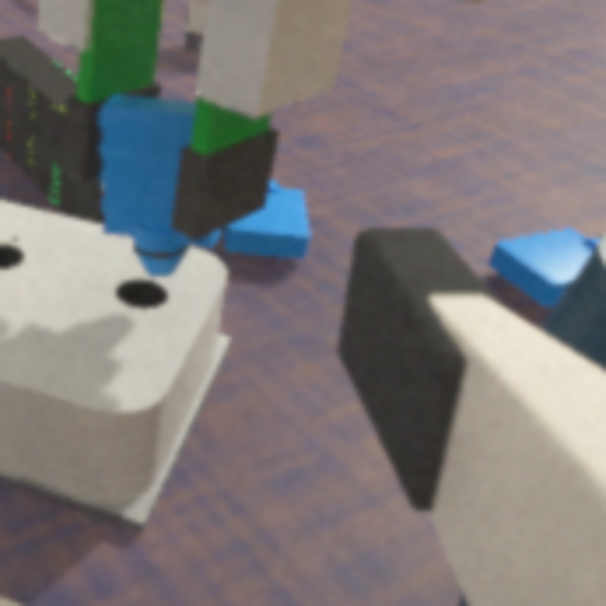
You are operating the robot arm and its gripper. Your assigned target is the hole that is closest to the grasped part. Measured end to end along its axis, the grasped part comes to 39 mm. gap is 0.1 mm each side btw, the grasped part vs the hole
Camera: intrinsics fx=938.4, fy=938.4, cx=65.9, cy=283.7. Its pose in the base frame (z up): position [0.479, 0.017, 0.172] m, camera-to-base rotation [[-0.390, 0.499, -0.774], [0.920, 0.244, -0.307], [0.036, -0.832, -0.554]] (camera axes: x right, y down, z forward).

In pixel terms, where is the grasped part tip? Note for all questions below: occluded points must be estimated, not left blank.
[160, 270]

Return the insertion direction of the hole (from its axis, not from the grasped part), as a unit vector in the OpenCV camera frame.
[-0.04, 0.83, 0.55]

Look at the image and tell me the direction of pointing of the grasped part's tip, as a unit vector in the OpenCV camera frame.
[0.04, 0.88, 0.47]

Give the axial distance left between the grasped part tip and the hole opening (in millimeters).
8.1 mm

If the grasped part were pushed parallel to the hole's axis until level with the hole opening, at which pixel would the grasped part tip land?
[157, 299]

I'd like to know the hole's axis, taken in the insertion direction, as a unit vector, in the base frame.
[0.00, 0.00, -1.00]

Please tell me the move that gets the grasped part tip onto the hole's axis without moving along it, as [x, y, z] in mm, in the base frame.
[-0.6, -4.1, 0.0]

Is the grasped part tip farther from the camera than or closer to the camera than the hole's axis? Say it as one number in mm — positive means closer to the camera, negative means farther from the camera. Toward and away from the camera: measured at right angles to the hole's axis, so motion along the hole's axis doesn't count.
1.7

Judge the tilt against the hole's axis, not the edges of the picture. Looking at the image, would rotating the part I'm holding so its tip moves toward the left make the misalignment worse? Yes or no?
No

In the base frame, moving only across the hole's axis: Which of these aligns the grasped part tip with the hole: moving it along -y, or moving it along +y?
-y
